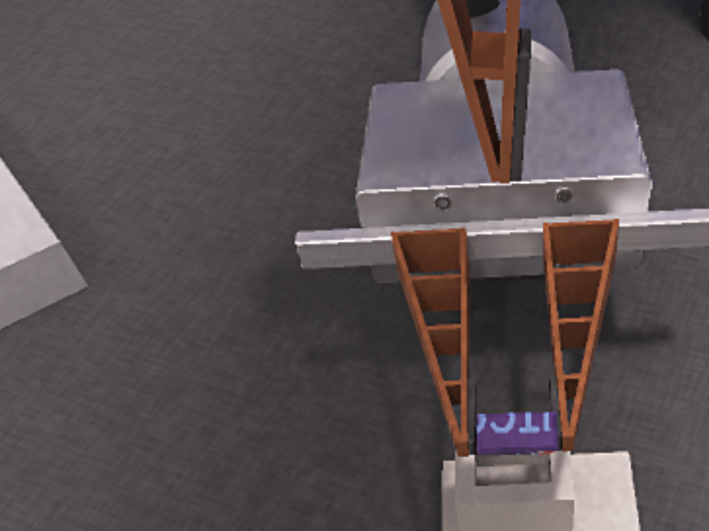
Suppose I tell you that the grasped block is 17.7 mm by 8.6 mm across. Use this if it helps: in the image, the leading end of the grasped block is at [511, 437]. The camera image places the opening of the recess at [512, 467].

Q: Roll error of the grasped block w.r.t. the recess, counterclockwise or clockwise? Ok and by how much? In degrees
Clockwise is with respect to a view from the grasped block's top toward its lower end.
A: 0.0 degrees
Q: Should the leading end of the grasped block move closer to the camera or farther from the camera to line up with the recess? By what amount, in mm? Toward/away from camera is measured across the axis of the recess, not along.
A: closer, 0.2 mm
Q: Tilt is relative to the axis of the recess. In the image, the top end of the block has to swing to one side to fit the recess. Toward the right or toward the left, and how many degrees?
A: Toward the left, 4.1°
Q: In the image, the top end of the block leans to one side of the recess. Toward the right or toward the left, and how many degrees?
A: Toward the right, 4.1°
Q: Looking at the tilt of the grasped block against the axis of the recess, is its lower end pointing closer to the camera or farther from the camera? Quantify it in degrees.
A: farther, 32.8 degrees
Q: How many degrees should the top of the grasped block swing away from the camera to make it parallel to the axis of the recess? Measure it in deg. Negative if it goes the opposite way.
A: 32.8
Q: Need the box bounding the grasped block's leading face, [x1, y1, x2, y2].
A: [479, 423, 543, 451]
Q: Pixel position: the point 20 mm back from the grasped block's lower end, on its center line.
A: [517, 432]
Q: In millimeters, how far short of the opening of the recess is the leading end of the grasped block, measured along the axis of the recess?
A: 12.8 mm
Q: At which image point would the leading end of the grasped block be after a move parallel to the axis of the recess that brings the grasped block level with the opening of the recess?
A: [513, 466]
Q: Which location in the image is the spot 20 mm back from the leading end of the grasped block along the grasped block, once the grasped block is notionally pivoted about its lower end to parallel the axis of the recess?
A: [508, 385]
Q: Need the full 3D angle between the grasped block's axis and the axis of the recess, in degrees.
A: 33.0 degrees
